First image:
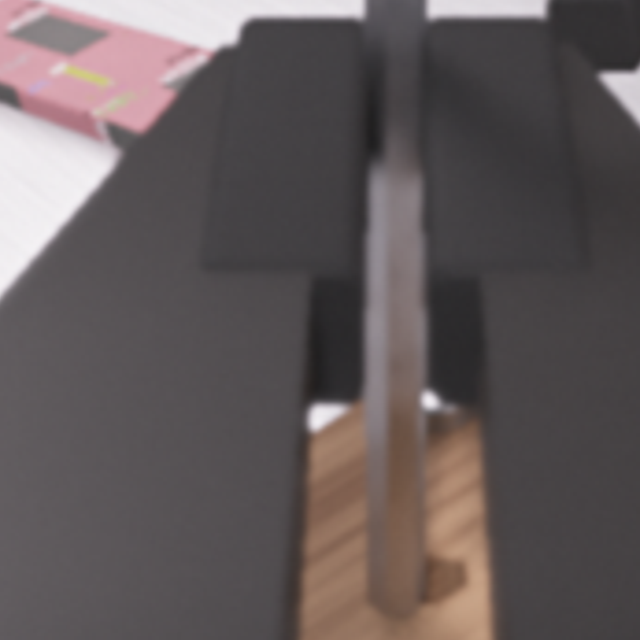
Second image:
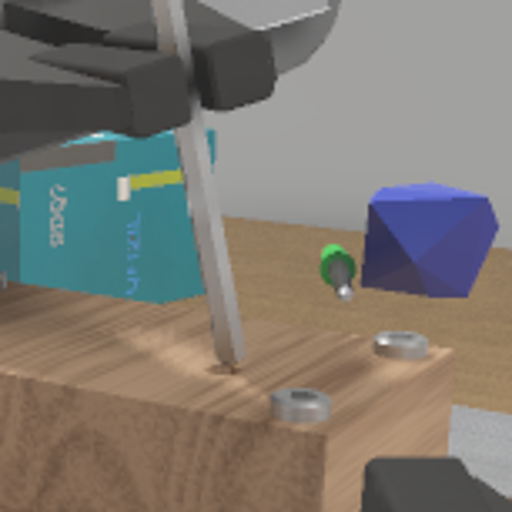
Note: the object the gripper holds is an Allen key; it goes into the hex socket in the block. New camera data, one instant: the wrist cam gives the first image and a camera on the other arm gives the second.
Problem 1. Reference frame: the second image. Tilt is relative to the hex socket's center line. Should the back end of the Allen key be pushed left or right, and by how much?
Right, 12.2°
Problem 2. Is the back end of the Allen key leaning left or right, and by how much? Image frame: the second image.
Left, 12.2°
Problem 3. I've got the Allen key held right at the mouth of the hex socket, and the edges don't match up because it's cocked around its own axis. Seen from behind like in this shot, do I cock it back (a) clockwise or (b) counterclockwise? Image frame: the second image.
b
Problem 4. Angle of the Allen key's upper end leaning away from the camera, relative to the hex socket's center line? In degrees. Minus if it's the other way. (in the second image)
-6.9
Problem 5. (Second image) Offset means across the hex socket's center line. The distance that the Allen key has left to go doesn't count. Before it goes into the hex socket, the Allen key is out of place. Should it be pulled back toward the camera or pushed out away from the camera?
Pulled back
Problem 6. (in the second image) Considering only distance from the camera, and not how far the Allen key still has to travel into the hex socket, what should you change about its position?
Move it closer to the camera
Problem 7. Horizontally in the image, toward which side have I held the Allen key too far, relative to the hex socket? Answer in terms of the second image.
The right.
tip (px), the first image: (395, 600)
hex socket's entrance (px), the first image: (435, 578)
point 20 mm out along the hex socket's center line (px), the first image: (358, 320)
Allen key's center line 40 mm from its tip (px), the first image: (395, 30)
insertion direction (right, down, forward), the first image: [0.24, 0.91, 0.34]
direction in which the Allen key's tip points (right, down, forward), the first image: [0.00, 0.93, 0.36]
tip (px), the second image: (232, 359)
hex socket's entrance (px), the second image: (222, 369)
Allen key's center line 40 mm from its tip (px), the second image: (171, 37)
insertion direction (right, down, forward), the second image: [-0.01, 0.96, 0.26]
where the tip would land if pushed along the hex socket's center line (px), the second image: (232, 363)
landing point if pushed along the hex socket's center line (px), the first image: (397, 607)
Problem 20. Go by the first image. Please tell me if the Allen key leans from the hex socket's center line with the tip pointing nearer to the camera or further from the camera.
further
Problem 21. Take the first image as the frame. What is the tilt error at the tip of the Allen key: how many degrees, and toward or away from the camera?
3.2° away from the camera
